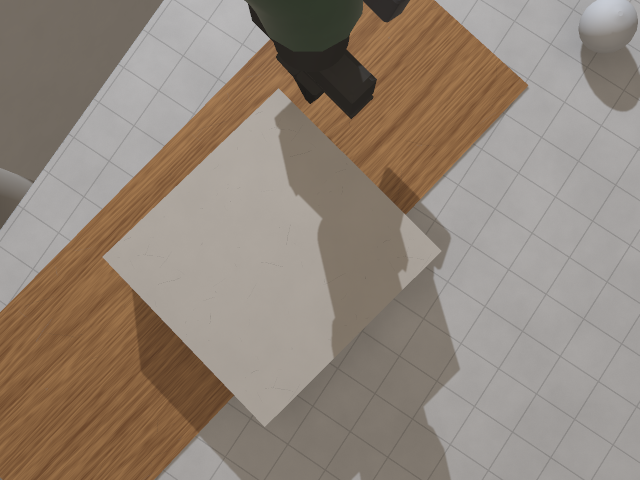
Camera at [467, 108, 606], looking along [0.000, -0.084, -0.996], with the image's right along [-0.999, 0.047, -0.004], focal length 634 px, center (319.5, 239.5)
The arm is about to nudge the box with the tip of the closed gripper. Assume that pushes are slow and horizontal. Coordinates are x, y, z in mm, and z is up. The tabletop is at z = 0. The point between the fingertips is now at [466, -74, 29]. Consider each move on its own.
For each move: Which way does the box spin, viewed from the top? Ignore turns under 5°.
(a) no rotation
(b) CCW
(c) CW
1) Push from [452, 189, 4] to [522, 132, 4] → c
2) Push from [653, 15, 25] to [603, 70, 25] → b
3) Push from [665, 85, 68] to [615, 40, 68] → c
